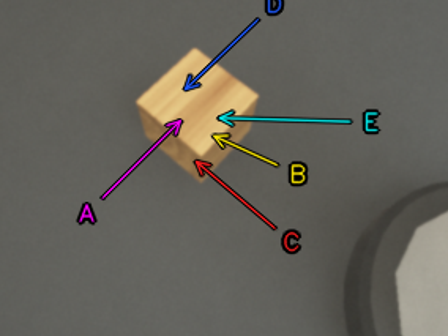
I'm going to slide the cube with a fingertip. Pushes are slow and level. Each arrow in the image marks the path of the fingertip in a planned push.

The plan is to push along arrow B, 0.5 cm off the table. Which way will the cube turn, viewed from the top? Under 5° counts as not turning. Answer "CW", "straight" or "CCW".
straight
